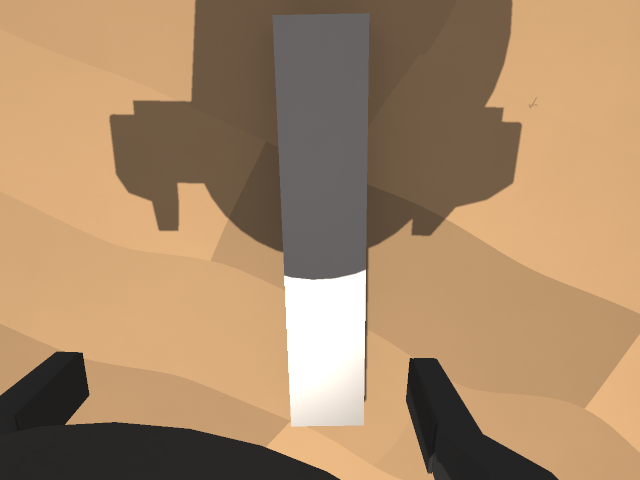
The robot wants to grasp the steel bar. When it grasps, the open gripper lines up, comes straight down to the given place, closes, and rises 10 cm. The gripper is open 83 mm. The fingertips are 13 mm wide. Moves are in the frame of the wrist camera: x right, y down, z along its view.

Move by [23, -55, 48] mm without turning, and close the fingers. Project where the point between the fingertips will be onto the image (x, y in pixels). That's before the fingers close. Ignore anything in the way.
[330, 188]

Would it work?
Yes
